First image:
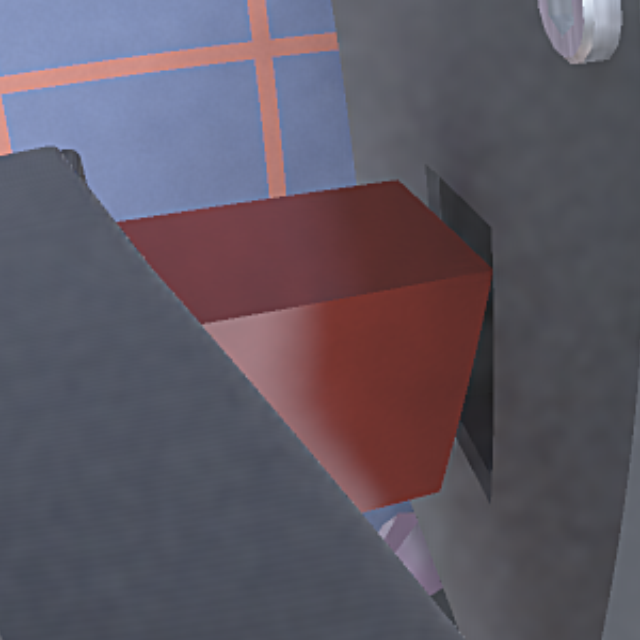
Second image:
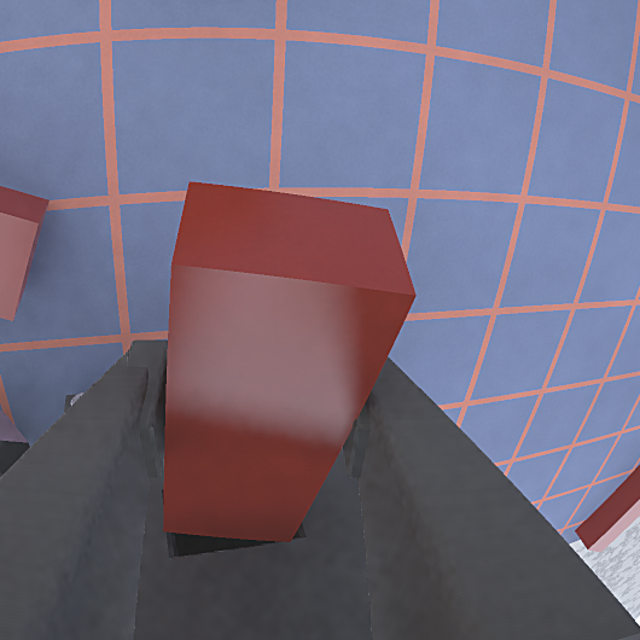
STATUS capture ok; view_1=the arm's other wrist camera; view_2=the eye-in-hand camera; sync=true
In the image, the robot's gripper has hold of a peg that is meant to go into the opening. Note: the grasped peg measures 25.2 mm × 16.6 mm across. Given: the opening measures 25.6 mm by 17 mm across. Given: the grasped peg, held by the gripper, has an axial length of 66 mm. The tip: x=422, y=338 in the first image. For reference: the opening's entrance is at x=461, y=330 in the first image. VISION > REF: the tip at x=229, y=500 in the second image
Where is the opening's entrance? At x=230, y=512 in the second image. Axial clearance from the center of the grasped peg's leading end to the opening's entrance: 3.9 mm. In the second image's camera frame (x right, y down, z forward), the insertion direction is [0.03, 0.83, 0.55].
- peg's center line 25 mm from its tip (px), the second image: x=245, y=434
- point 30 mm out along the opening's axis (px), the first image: x=154, y=382
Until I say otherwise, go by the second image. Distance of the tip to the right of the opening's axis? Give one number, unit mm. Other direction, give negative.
-0.2
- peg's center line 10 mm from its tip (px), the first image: x=329, y=357
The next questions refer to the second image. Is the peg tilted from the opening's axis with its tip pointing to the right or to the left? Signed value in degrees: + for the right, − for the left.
-8
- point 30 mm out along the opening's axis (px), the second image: x=225, y=404
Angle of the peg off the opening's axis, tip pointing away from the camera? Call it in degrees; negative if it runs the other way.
14
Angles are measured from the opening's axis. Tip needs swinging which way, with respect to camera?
Toward the camera.
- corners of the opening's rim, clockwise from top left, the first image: x=428, y=175, x=487, y=234, x=488, y=491, x=440, y=401
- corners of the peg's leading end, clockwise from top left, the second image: x=171, y=460, x=289, y=471, x=290, y=542, x=163, y=531
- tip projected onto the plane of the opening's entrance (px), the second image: x=229, y=512
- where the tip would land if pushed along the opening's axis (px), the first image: x=461, y=331
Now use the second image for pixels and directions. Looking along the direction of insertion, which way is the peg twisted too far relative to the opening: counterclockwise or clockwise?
clockwise
